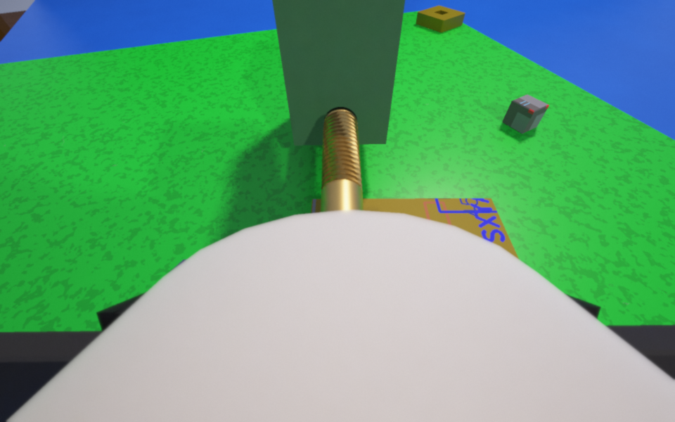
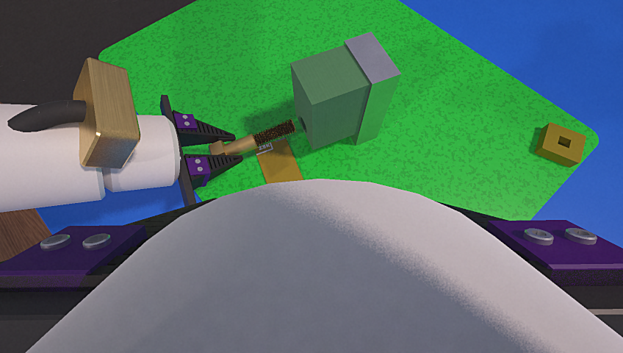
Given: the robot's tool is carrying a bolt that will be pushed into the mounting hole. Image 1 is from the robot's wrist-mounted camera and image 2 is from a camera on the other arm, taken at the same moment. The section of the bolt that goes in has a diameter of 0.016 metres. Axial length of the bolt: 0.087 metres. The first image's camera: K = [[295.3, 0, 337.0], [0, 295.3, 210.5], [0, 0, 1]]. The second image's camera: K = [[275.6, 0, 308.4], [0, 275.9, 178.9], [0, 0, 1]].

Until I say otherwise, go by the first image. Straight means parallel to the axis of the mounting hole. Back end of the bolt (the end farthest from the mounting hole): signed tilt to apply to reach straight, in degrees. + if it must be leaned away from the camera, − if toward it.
-3.5°

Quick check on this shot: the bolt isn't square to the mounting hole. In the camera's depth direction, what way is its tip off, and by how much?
Toward the camera, 3.5°

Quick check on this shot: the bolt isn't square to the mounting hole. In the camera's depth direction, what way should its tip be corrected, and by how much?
Away from the camera, 3.5°

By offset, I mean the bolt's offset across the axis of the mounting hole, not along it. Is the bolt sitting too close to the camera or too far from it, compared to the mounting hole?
Too close

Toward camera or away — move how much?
6.4 mm away from the camera.

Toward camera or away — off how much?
6.4 mm toward the camera.
